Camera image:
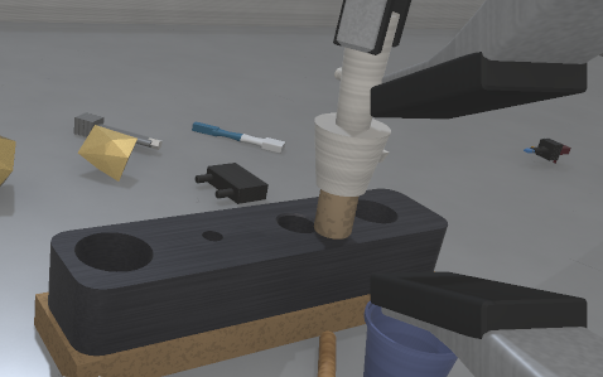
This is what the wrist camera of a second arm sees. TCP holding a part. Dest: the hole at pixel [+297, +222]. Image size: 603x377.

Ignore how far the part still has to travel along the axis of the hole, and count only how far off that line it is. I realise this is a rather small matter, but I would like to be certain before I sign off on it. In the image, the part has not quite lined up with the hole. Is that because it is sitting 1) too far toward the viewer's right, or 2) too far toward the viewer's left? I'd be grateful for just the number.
1
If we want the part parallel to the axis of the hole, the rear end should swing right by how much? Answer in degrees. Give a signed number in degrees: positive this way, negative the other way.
+2.0
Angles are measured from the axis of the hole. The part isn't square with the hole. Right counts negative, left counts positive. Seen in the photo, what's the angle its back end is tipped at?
2.0°
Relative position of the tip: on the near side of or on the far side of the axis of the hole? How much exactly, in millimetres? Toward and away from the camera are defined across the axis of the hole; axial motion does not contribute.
Near side, 4.6 mm
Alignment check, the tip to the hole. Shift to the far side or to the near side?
Far side
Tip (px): [332, 230]
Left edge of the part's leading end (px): [314, 227]
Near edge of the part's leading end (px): [330, 238]
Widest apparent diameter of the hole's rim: 40 px
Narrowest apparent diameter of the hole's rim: 17 px
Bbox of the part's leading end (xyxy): [314, 222, 350, 239]
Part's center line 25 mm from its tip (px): [343, 174]
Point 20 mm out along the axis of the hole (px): [306, 179]
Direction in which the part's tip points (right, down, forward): [-0.09, 0.91, 0.41]
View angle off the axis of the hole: 64.8°
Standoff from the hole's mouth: 2.1 mm
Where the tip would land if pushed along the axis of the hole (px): [331, 235]
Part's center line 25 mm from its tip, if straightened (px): [345, 174]
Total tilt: 2.0°
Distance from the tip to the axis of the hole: 15.2 mm
